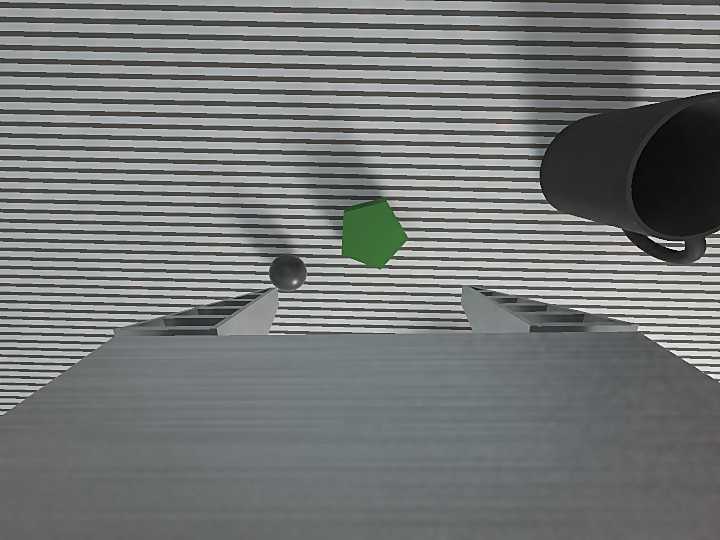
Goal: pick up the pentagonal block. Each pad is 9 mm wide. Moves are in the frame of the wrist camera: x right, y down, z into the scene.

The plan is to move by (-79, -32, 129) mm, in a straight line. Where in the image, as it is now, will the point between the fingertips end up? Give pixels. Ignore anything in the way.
(274, 246)

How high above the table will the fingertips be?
19 mm

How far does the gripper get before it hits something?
All the way
